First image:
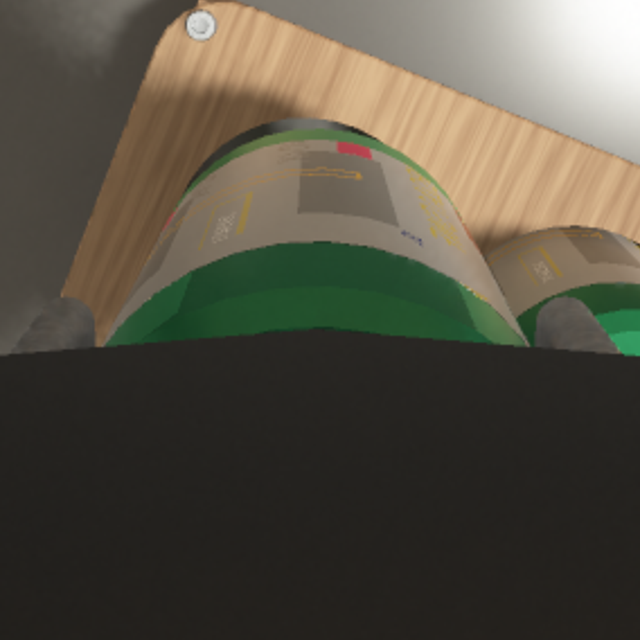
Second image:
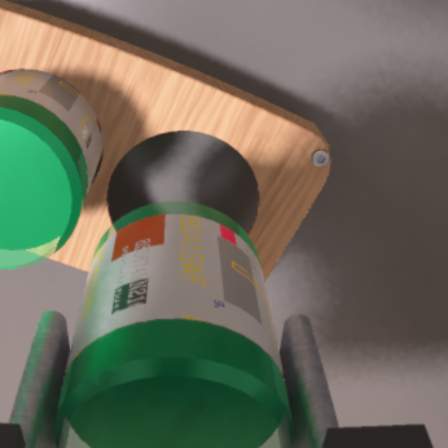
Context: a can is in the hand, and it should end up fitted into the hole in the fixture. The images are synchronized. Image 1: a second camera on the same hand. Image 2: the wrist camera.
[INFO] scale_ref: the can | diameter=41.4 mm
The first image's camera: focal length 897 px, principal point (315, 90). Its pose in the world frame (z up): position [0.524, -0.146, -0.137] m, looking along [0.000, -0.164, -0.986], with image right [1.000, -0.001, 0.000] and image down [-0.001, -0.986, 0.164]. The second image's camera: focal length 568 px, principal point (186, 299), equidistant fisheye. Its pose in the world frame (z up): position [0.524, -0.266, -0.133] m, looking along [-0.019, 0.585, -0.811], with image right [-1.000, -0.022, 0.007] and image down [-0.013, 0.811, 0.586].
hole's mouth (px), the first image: (304, 248)
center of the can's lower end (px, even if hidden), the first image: (315, 280)
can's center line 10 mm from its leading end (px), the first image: (315, 311)
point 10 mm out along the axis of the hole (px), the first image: (303, 270)
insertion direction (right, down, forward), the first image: [0.00, -0.16, 0.99]
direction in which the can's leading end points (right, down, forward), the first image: [0.00, -0.16, 0.99]
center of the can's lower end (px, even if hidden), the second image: (175, 273)
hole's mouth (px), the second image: (183, 202)
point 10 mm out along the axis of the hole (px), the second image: (183, 219)
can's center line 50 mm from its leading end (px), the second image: (173, 428)
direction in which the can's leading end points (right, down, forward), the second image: [-0.01, -0.59, 0.81]
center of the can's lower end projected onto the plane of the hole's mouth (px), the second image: (176, 220)
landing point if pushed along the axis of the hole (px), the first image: (315, 215)
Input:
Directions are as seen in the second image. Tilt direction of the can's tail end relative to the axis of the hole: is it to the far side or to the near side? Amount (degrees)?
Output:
0°
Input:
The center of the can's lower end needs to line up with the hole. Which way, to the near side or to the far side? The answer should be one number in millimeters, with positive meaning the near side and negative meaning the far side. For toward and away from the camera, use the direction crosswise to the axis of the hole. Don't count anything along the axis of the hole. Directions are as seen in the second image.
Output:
+6
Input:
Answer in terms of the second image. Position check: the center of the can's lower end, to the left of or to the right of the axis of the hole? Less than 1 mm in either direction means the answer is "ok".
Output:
left
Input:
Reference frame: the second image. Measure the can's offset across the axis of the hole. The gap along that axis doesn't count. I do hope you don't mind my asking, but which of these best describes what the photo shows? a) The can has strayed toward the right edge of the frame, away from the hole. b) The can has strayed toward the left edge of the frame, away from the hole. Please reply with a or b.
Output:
b
